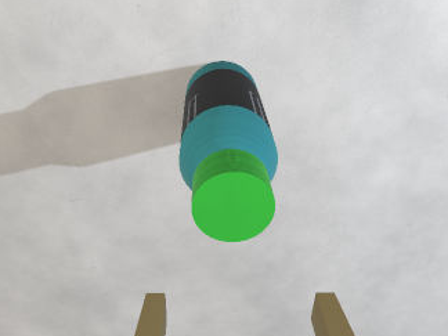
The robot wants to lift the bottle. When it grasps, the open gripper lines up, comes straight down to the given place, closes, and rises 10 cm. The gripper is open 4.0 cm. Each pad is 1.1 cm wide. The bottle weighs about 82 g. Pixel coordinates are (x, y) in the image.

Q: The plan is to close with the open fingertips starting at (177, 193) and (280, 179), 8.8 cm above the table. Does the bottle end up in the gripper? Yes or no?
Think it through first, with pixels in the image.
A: Way in: clear.
The fingers overlap it by 2.3 cm from their tips.
Width at the pads: 3.0 cm
Once gripped, the pads press on it about 20° from head-on.
Weight: about 82 g
Center of mass: (225, 134), 0.5 cm horizontally from the middle of where it's gripped
The pads can hold that.
Answer: Yes
